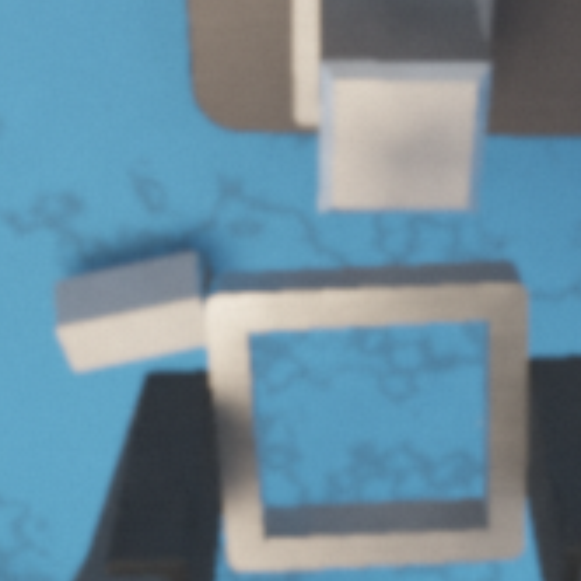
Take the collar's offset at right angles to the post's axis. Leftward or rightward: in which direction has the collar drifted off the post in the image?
Leftward
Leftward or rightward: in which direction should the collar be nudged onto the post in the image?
Rightward
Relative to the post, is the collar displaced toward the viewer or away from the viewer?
Away from the viewer
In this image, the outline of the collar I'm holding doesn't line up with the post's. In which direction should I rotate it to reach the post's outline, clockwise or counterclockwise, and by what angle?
Clockwise, 3°.
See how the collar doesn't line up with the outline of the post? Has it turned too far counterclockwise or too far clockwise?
counterclockwise
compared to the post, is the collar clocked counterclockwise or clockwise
counterclockwise
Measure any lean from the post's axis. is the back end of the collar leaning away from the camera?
no
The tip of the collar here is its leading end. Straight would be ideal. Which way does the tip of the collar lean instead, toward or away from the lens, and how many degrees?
Away from the lens, 12°
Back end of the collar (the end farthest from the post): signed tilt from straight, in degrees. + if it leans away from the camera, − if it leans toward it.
-12°
